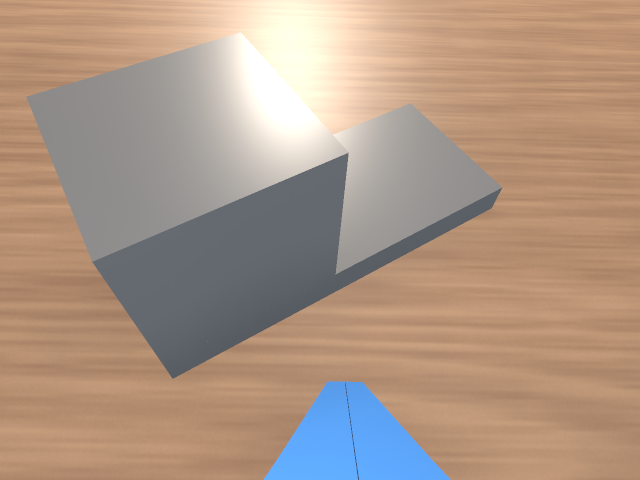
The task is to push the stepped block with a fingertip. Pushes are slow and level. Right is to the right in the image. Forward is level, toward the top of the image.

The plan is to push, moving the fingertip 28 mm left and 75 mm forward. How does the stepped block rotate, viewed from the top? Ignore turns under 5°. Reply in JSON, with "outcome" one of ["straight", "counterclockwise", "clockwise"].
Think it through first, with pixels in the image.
The push goes from (344, 395) to (263, 188).
In the image, it goes mostly up.
The center of mass is at (246, 205). Projected to the push's height, it's at (251, 238).
The push's line passes right of the center of mass.
Pushing up, right of the center of mass, turns it counterclockwise.
Answer: {"outcome": "counterclockwise"}
